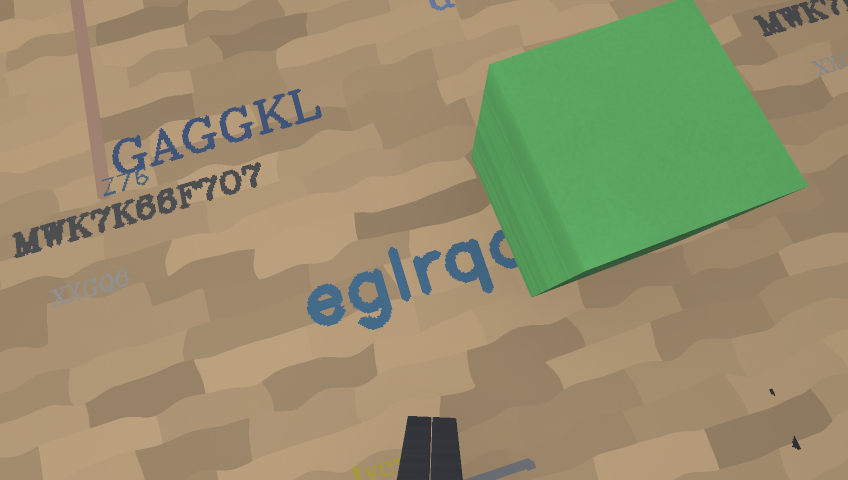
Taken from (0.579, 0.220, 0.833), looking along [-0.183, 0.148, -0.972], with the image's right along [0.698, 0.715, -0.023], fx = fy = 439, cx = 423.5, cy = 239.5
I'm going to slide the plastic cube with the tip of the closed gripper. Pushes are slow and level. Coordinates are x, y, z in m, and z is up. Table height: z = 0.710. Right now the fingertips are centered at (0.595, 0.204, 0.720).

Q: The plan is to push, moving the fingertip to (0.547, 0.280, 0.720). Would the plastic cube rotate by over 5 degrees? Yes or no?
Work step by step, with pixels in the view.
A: The push goes from (431, 440) to (503, 109).
In the view, it goes mostly up.
The center of mass is at (599, 168). Projected to the push's height, it's at (581, 187).
The push's line passes left of the center of mass.
Pushing up, left of the center of mass, turns it clockwise.
Answer: Yes
